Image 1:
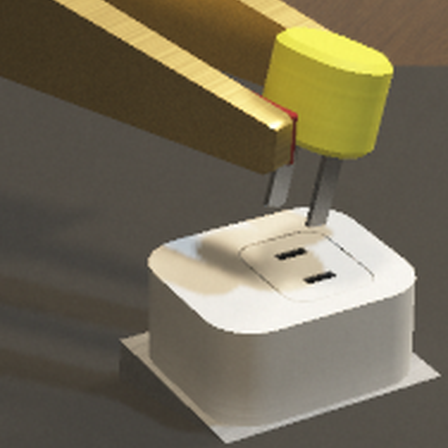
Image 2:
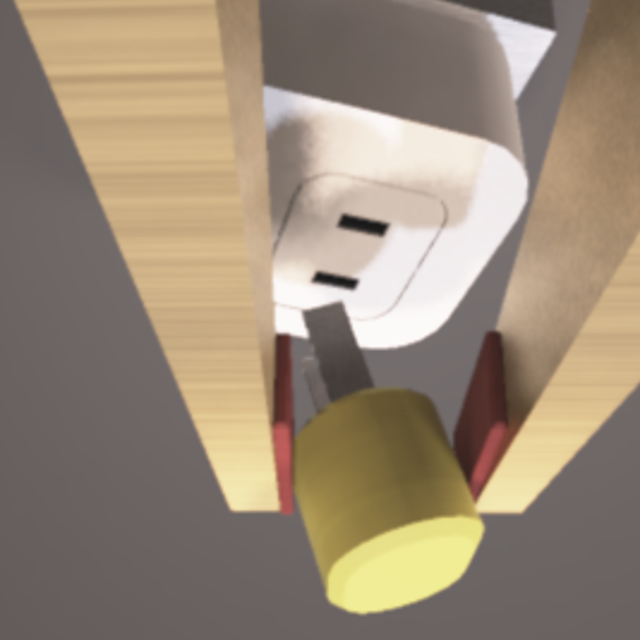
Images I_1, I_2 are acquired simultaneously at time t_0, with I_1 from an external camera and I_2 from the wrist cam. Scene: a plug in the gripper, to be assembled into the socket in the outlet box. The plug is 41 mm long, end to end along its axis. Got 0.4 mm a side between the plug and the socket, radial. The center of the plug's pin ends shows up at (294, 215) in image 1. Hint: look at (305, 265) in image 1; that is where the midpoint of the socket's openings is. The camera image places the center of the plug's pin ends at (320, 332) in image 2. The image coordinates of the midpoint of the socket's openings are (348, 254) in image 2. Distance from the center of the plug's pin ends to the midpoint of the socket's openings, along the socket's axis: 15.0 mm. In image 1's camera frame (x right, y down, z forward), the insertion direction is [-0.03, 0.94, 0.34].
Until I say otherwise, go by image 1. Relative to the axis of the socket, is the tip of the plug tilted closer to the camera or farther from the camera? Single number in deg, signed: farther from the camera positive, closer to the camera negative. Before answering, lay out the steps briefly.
If it were straight, the plug would be seen about 62° from end-on
It's seen about 73° from end-on
Its rear end leans 73 - 62 = 11° farther from the camera, so its tip points closer to the camera
=> -11
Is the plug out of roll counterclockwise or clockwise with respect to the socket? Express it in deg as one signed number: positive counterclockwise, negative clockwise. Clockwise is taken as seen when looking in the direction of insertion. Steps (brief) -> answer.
Across its tip, its midline runs from (271, 204) to (317, 227)
Matched to the socket, that would run from (278, 204) to (310, 227)
So it's rolled about 18° counterclockwise
=> 18
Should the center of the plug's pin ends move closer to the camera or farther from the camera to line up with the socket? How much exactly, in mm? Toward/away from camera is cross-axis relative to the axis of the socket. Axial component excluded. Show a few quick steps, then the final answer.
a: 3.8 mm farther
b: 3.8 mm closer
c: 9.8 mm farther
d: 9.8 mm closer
Image 1: tip at (294, 215), socket at (305, 265)
Image 2: tip at (320, 332), socket at (348, 254)
Let g be the gap along the axis, d the offset away from image 1's camera, and s the offset to the right in image 1
s ≈ -2.9 mm
In image 1 it looks 11.2 mm out along the axis: 0.87 g + 0.49 d = 11.2
In image 2 it looks 11.0 mm out along the axis: 0.74 g - 0.4 d + 0.55 s = 11.0
Solving: g = 15.0 mm, d = -3.8 mm
=> a
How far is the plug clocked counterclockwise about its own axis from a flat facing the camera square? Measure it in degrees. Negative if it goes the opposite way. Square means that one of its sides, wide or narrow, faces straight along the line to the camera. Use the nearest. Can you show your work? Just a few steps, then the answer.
Across its tip, its midline runs from (271, 204) to (317, 227)
Square to the camera, that would run from (264, 208) to (324, 223)
So it's rolled about 35° clockwise
=> -35
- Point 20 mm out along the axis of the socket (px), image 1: (307, 189)
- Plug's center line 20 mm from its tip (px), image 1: (314, 134)
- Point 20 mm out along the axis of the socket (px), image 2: (353, 358)
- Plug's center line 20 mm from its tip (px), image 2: (359, 443)
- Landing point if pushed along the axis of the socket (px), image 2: (318, 256)
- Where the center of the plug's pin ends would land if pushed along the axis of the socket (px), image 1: (292, 273)
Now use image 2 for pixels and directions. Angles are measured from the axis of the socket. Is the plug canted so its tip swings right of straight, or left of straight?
Left
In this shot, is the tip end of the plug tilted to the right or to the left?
It's tilted to the left.
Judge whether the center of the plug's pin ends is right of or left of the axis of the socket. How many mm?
4.8 mm left
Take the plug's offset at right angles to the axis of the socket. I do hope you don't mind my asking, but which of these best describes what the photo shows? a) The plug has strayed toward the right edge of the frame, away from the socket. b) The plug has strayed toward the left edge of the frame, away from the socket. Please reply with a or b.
b
